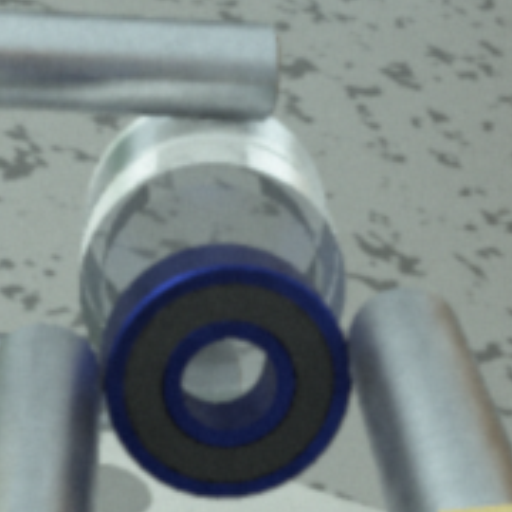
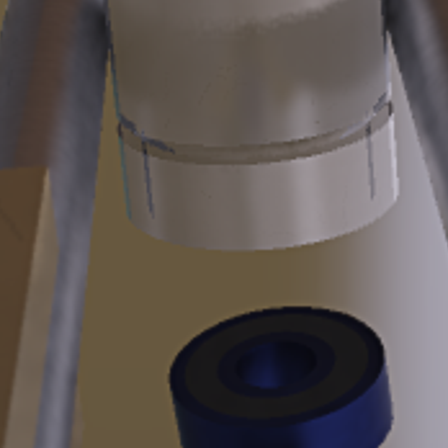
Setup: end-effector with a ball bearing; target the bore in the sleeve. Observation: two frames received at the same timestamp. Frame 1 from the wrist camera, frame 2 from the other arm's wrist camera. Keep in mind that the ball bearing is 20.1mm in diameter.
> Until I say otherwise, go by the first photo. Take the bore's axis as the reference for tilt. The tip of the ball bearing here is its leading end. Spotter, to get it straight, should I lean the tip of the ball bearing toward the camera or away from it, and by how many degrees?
Toward the camera, 3°
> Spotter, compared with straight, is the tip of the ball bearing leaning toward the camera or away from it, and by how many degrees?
Away from the camera, 3°
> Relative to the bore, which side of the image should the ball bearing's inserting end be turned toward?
Right
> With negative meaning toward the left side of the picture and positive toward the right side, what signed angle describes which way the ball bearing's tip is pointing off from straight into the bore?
-6°
